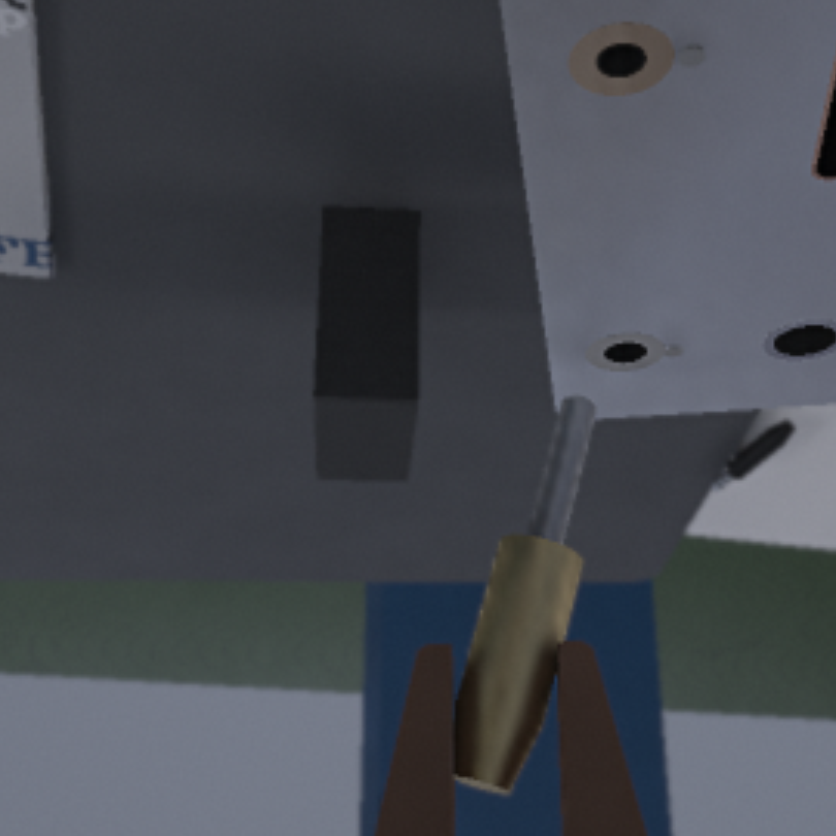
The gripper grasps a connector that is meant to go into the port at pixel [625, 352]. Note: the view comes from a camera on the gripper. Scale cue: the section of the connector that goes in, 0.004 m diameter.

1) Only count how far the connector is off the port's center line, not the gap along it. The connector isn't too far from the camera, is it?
Yes, it is.

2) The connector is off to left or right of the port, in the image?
Left

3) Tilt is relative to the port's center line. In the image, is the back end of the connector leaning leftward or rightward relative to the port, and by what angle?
Leftward, 16°

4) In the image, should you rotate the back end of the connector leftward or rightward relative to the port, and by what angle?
Rightward, 16°
